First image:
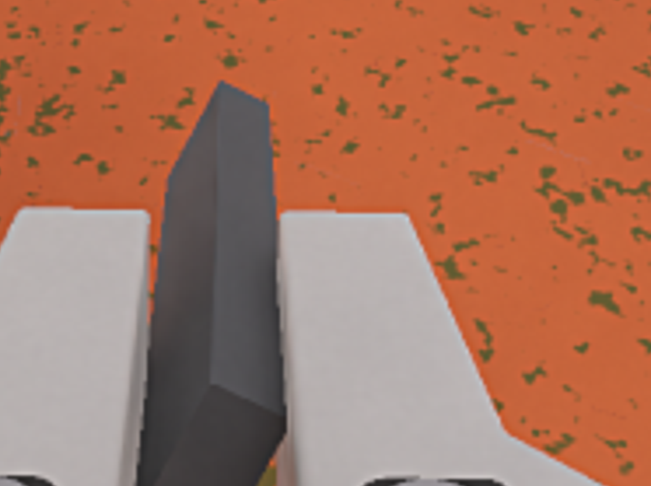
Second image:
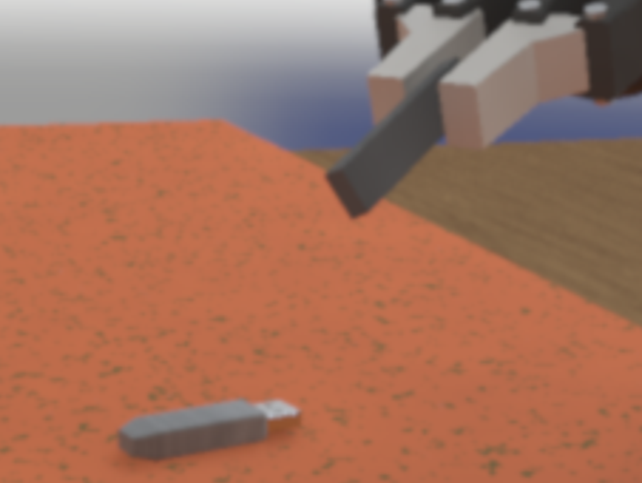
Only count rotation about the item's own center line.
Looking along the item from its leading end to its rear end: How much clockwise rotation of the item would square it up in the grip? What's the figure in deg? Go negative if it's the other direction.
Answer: 26
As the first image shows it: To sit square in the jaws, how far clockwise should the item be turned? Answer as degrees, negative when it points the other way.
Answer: -26
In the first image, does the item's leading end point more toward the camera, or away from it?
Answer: Away
